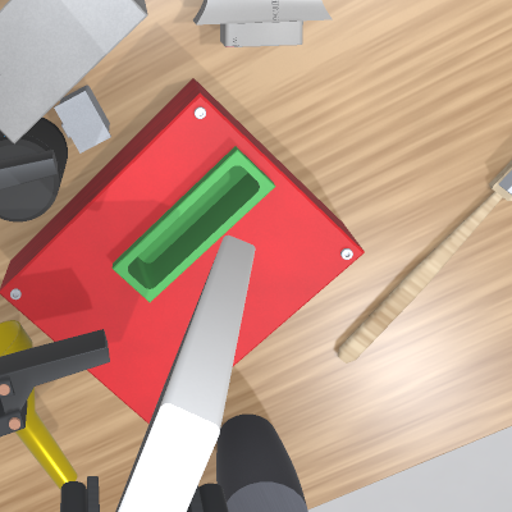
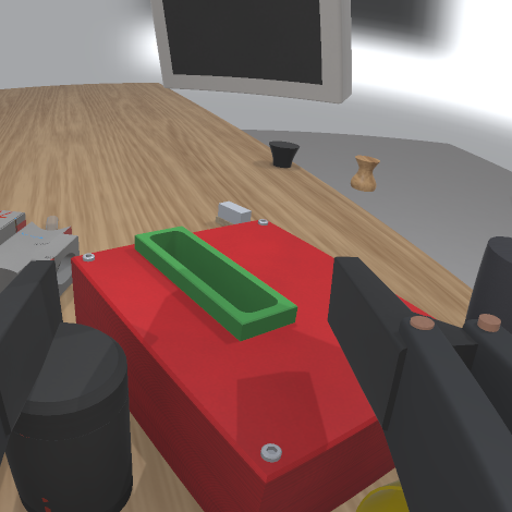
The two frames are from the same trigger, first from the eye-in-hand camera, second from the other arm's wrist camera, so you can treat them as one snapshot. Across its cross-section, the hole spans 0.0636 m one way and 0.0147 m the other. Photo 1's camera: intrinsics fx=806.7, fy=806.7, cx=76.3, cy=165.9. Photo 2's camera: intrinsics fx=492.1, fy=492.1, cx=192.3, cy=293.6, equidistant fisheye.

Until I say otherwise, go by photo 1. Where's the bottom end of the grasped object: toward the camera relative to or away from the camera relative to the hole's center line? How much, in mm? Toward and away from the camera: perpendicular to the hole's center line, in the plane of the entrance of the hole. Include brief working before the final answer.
Photo 1: leading end at [207, 320], hole at [192, 228]
Photo 2: leading end at [251, 88], hole at [207, 265]
Let g be the gap along the axis, d the offset away from photo 1's camera, and s the offset to the right in photo 1
s ≈ -1.1 mm
In photo 1 it looks 30.8 mm out along the axis: 0.35 g + 0.94 d = 30.8
In photo 2 it looks 54.3 mm out along the axis: 0.89 g + 0.01 d + 0.45 s = 54.3
Solving: g = 61.5 mm, d = 9.9 mm
So: Away, 9.9 mm
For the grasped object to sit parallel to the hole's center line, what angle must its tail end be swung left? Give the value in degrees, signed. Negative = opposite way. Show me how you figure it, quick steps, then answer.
Leading end at [207, 320]
50 mm back along its center line: [189, 380]
If it were straight, that would be at [224, 403]
The difference has a component of 30.2 px left
At about 3.68 px/mm, that's 30.2 / 3.68 = 8.2 mm
Its tail end leans asin(8.2 / 50) = 9° that way, so its leading end points right
So: -9
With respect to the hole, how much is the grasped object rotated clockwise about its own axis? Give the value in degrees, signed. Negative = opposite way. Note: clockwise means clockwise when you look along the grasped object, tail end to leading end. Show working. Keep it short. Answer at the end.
Across its leading end, its midline runs from [192, 314] to [223, 327]
Matched to the hole, that would run from [196, 308] to [219, 332]
So it's rolled about 25° counterclockwise
So: -25
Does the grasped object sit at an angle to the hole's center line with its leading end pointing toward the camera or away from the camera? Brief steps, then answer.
Leading end at [207, 320]
50 mm back along its center line: [189, 380]
If it were straight, that would be at [224, 403]
The difference has a component of 26.2 px toward the camera
At about 3.26 px/mm, that's 26.2 / 3.26 = 8.0 mm
Its tail end leans asin(8.0 / 50) = 9° that way, so its leading end points away from the camera
So: Away
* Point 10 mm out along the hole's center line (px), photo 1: [194, 237]
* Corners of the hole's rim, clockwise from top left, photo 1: [124, 269], [237, 161], [263, 186], [149, 292]
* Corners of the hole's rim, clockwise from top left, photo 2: [146, 236], [179, 229], [282, 303], [244, 315]
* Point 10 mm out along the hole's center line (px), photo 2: [208, 239]
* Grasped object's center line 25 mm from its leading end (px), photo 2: [244, 8]
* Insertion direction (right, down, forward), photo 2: [-0.05, 0.86, 0.50]
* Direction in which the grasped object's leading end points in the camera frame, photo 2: [0.12, 0.77, 0.63]
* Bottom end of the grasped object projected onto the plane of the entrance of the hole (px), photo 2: [235, 268]
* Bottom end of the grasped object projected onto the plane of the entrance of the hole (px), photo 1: [194, 251]
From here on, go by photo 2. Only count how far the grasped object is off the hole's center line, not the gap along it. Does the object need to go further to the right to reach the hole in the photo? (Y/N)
N
